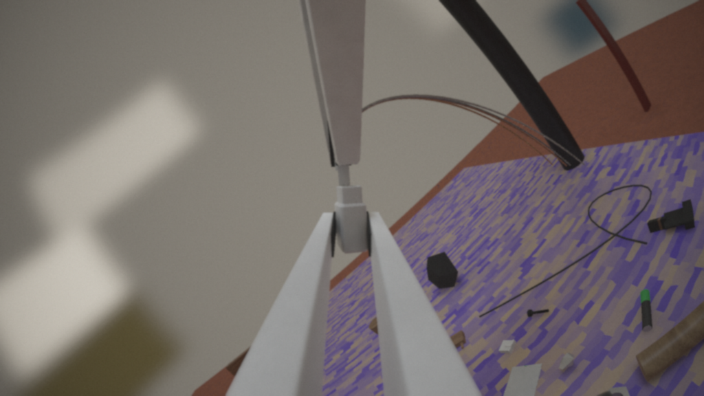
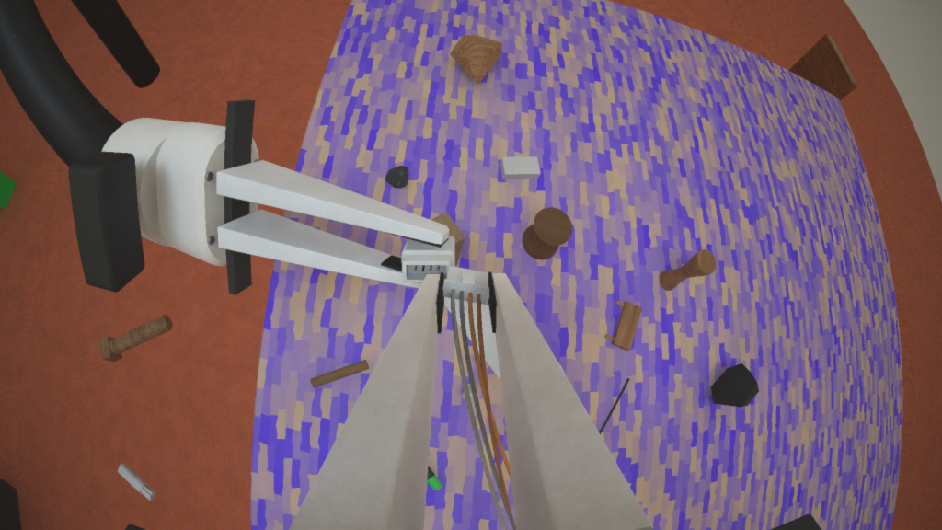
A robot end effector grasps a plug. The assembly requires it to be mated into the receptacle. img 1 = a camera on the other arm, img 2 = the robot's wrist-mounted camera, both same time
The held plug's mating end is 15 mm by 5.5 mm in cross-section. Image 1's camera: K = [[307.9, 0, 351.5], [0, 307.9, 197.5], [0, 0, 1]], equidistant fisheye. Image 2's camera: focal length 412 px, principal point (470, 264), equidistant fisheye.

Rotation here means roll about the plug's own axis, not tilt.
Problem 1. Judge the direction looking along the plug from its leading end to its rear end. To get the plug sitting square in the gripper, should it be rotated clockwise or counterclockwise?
Clockwise
